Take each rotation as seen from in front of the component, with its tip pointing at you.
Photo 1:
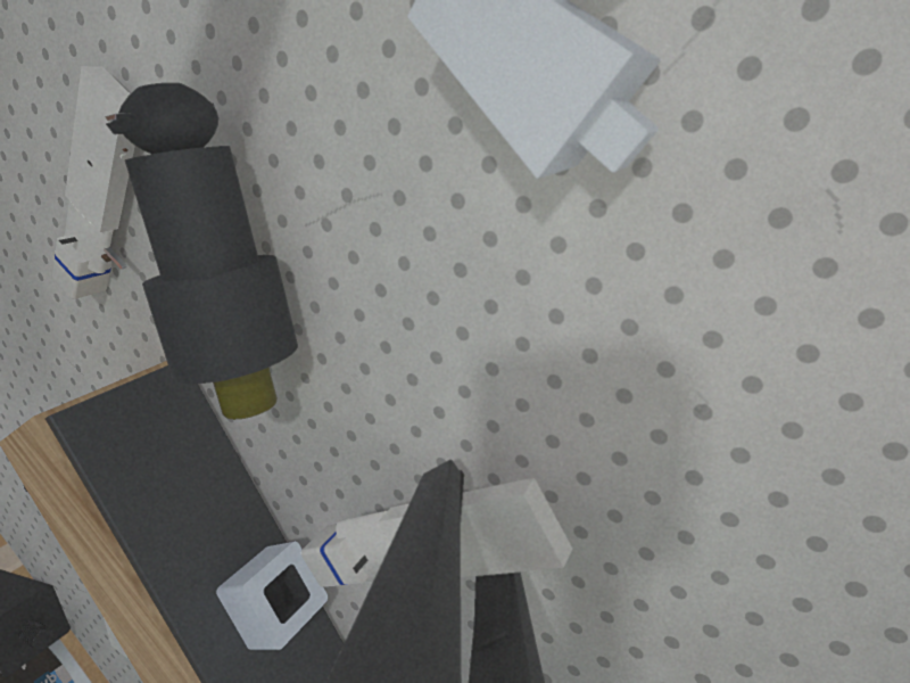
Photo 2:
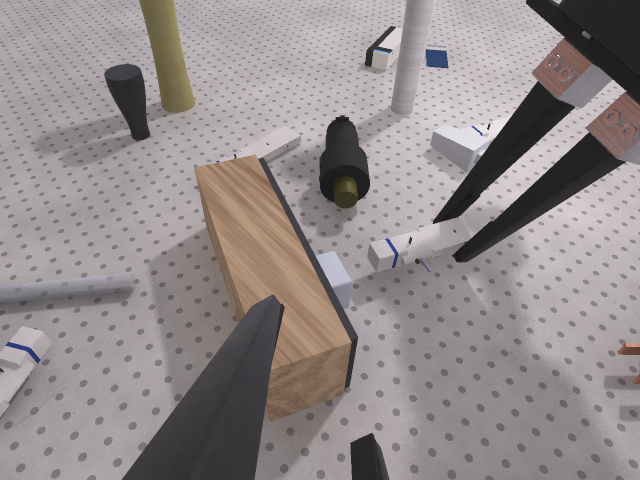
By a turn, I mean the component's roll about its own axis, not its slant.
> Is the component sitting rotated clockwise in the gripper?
No
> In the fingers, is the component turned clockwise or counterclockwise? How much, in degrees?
8 deg counterclockwise
